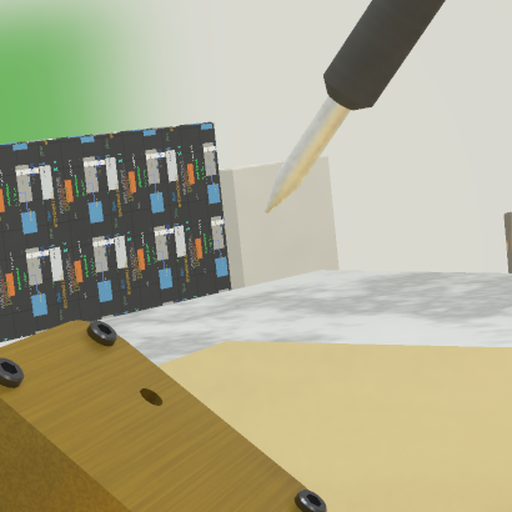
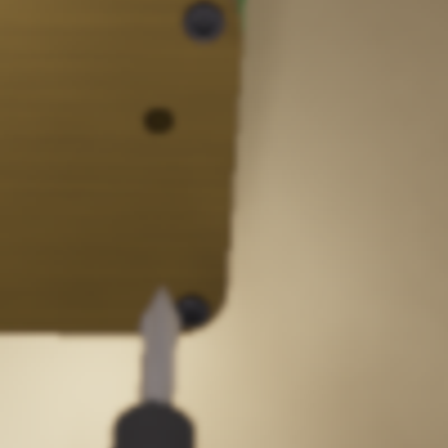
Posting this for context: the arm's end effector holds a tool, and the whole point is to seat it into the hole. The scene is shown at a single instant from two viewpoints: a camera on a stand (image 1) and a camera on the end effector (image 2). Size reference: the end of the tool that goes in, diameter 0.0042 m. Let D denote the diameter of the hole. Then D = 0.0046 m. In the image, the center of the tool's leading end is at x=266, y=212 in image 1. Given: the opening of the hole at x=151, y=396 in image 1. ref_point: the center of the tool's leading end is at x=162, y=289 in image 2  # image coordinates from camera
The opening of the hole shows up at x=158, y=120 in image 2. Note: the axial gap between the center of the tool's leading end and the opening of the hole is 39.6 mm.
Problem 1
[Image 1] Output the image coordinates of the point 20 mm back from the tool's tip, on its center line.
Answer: x=333, y=111

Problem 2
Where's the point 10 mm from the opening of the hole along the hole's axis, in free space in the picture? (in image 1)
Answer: x=179, y=353

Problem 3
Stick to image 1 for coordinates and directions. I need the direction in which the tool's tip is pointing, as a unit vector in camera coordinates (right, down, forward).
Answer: [-0.48, 0.77, 0.43]

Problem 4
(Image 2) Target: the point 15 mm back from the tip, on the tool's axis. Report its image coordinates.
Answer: x=157, y=375

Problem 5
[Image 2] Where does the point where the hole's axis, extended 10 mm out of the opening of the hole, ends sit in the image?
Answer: x=159, y=159

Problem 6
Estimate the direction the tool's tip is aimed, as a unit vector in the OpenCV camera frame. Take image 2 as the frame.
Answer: [0.05, -0.56, 0.82]

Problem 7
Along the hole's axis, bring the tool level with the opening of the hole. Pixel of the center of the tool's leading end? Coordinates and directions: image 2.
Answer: x=158, y=116

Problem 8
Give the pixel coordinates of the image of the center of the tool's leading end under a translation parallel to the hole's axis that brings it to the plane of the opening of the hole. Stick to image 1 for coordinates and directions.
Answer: x=148, y=394

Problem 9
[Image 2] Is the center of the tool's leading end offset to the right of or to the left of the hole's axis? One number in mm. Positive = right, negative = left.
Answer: 0.0

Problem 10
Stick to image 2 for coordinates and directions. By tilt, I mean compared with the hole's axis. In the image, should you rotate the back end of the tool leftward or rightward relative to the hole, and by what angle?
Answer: Rightward, 3.1°

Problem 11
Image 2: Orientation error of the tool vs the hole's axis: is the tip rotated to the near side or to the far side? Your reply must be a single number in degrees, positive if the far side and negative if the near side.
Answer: -1.4

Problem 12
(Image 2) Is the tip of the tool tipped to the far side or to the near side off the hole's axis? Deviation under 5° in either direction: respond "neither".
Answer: neither

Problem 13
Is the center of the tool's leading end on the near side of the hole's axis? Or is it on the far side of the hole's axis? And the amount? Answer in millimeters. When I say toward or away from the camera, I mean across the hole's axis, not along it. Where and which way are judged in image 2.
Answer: 0.7 mm to the near side

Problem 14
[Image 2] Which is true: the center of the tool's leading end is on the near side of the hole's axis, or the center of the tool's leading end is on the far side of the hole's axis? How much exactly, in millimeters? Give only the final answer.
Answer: 0.7 mm to the near side

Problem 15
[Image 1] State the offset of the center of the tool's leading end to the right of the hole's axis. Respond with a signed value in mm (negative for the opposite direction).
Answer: -0.7

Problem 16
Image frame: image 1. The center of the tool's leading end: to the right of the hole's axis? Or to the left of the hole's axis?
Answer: Left

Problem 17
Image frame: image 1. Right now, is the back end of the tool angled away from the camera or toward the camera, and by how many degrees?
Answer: Toward the camera, 3.3 degrees
